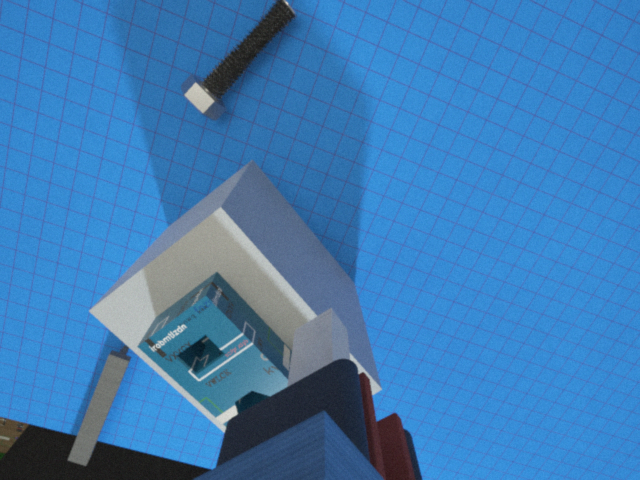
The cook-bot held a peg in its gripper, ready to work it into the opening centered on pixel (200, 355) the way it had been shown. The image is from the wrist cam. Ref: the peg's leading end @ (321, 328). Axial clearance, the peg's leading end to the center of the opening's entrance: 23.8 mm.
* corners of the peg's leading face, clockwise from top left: (298, 329), (330, 309), (343, 327), (312, 347)
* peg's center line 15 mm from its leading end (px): (320, 363)
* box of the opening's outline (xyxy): [176, 336, 223, 373]
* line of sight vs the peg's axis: 28°
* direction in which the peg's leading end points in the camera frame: [0.01, -0.28, 0.96]
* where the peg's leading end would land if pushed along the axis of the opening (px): (317, 284)

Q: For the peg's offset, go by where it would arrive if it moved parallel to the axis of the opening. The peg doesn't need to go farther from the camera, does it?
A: Yes, it does.

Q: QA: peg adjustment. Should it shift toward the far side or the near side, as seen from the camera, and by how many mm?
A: Far side, 30.9 mm

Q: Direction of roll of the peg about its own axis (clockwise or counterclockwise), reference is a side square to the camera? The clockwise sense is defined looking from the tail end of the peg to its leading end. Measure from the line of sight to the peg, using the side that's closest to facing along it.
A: counterclockwise

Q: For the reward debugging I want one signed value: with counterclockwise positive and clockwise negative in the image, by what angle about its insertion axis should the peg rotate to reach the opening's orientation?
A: 3°

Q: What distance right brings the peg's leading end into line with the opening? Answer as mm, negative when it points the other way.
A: -30.6

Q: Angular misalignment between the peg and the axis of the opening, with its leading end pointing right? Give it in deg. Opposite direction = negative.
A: 4
